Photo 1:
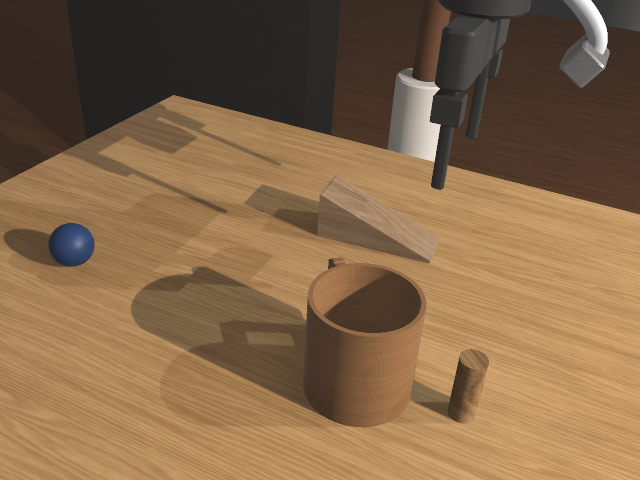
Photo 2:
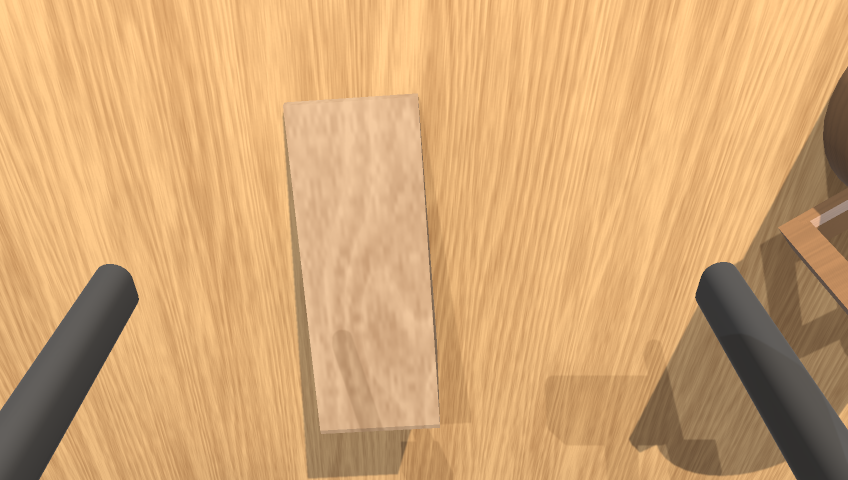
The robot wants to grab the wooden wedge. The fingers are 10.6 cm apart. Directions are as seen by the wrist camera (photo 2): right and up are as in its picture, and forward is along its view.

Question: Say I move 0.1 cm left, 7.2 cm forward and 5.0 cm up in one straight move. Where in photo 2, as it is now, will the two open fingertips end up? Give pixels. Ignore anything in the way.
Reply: (242, 102) and (591, 102)

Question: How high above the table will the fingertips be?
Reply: 2.5 cm

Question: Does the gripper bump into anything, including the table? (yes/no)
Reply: no

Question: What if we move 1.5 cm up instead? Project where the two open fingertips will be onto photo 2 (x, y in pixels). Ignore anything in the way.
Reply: (138, 201) and (695, 200)

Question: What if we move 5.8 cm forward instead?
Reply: (231, 268) and (607, 267)
